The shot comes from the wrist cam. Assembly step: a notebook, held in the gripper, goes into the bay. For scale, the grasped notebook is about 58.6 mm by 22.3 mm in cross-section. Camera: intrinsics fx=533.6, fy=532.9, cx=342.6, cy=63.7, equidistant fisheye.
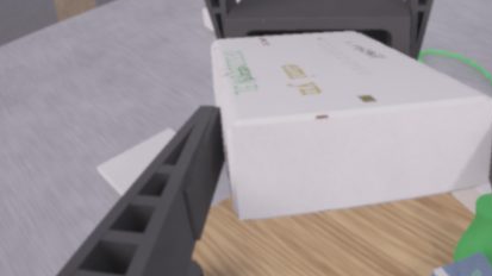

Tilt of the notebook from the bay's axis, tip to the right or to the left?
Left
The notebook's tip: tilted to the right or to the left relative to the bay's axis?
Left
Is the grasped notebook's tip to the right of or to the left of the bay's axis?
Left
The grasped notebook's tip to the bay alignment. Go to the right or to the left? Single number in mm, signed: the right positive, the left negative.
11.6
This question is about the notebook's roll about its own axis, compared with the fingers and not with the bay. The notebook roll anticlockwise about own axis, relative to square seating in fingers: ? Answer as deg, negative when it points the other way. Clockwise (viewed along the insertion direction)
1
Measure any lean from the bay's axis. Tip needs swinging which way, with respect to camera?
Toward the camera.
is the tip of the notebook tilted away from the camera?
yes
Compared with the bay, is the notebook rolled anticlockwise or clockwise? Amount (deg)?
Clockwise, 1 degree
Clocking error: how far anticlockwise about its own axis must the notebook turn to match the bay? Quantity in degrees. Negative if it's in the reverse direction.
1
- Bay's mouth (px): (318, 58)
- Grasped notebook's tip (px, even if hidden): (287, 62)
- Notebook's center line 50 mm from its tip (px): (315, 95)
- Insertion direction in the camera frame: [0.02, -0.36, 0.93]
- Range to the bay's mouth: 21.8 cm
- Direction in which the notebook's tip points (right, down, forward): [-0.27, -0.20, 0.94]
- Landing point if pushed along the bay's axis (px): (290, 53)
